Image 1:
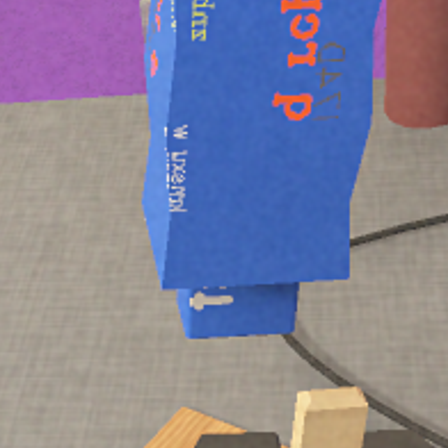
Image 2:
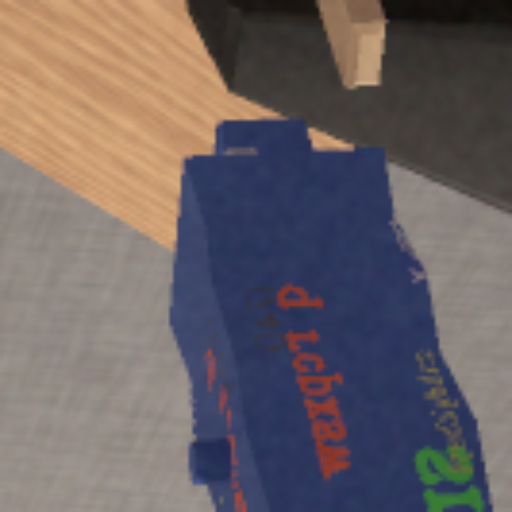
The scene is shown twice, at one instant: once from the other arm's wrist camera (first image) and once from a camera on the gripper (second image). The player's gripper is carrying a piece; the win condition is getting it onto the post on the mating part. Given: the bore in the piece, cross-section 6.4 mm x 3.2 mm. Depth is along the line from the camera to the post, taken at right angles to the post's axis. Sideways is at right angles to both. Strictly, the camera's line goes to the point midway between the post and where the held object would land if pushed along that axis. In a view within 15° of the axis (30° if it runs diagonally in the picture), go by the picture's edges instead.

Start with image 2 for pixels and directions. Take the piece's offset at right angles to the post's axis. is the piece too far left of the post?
yes

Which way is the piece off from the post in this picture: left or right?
left

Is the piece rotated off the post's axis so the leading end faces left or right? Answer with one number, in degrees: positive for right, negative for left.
0

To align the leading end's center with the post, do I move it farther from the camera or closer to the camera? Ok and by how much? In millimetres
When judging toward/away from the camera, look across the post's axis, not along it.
closer, 4.4 mm

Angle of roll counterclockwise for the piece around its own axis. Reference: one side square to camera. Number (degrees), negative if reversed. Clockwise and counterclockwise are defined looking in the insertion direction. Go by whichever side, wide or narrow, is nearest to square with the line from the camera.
-17

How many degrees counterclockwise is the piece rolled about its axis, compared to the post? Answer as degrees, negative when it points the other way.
-2
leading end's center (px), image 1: (234, 316)
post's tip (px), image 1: (333, 393)
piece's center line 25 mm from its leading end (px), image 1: (252, 73)
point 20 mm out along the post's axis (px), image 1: (361, 205)
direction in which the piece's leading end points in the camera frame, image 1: [0.04, 0.79, 0.61]
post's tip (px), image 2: (366, 59)
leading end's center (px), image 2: (254, 170)
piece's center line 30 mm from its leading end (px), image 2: (321, 424)
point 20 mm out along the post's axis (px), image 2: (420, 215)
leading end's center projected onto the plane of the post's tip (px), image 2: (248, 146)
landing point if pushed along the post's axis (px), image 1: (232, 342)

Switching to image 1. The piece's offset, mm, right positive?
-10.0 mm

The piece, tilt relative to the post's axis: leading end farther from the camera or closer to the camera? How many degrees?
0 degrees

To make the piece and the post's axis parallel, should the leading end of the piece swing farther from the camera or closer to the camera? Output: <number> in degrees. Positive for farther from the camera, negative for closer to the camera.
0
